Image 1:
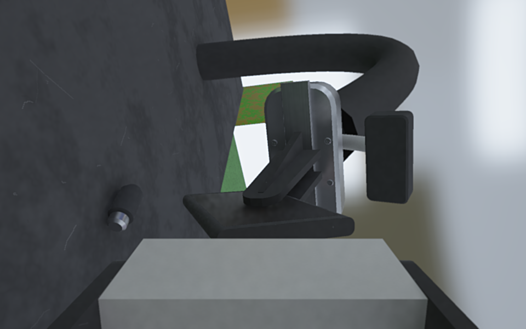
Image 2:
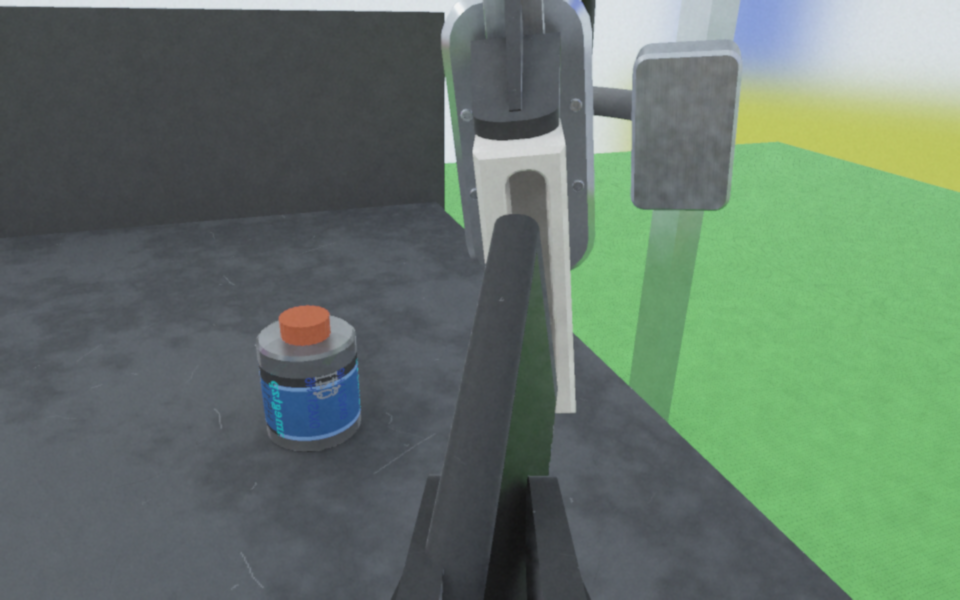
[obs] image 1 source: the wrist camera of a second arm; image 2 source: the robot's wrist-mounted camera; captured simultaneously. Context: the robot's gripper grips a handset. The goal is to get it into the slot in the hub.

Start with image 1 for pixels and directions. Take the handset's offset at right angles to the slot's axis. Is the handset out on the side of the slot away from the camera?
Yes
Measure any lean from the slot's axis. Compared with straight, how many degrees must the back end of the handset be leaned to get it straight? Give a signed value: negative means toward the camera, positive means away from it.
-7°
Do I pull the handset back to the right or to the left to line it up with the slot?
left
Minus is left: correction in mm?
-8.6 mm
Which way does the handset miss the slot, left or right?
right
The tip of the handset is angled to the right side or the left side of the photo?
It is angled to the right side.
